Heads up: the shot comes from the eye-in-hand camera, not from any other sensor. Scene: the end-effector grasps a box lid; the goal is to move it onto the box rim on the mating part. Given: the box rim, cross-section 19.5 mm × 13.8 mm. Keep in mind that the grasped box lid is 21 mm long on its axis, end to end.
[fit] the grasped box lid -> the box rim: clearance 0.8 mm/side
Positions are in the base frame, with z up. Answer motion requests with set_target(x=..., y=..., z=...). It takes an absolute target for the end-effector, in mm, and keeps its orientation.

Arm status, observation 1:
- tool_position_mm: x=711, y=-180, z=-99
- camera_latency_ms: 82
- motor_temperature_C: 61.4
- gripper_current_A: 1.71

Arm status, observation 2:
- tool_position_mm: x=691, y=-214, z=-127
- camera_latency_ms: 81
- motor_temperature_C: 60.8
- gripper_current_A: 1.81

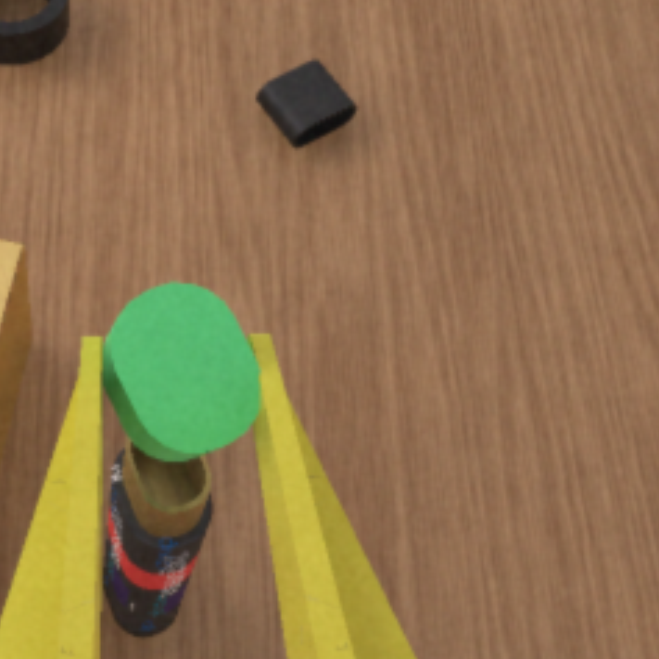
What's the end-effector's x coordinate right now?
691 mm
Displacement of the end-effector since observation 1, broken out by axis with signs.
x=-20, y=-34, z=-28
